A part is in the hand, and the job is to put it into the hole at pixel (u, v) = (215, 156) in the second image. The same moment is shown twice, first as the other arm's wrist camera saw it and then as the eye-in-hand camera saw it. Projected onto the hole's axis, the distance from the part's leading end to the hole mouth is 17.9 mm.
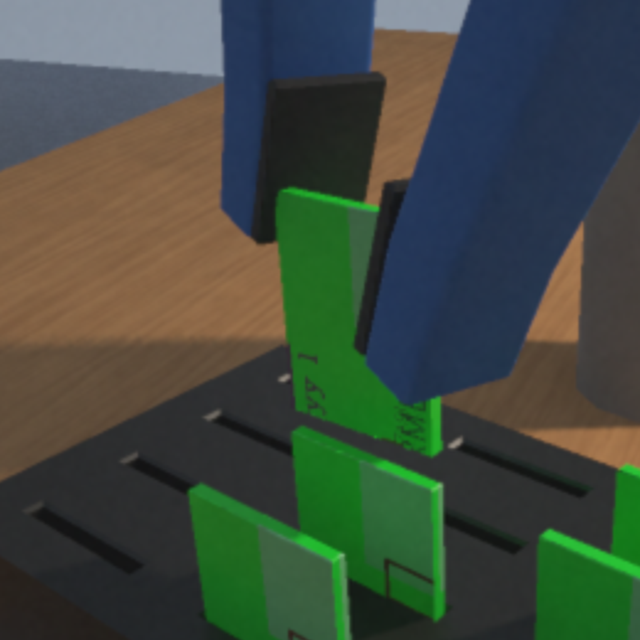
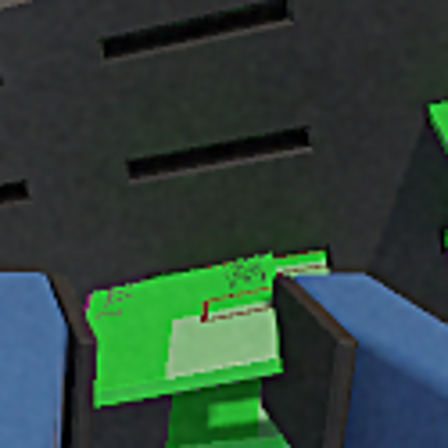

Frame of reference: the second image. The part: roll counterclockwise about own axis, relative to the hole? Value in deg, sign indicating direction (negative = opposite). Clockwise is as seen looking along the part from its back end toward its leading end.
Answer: 3.8

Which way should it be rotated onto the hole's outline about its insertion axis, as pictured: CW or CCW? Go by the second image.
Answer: CW

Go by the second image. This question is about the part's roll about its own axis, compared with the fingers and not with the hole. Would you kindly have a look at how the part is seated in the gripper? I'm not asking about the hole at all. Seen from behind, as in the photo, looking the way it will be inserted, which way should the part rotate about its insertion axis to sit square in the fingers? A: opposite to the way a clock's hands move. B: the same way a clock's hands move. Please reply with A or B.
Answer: B

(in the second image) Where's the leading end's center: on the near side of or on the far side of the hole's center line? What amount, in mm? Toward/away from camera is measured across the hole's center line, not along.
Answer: Far side, 12.0 mm

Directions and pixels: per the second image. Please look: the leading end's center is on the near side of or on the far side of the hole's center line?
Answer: Far side

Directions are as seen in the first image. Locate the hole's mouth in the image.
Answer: (450, 517)

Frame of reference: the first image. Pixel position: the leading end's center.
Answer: (364, 429)

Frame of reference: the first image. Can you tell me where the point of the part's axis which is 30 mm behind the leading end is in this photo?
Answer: (352, 219)

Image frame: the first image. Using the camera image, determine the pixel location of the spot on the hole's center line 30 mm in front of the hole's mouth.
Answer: (447, 333)

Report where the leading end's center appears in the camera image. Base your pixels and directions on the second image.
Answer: (179, 281)

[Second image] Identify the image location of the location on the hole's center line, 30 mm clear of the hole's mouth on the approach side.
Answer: (210, 225)

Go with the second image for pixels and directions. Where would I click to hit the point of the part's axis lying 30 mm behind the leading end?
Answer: (167, 378)

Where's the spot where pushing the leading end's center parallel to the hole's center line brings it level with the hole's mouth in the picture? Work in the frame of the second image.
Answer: (185, 236)

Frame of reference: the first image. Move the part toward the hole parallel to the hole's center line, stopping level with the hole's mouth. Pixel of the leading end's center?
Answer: (370, 537)

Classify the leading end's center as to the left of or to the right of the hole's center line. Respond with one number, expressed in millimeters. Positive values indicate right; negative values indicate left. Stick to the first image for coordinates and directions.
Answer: -11.7
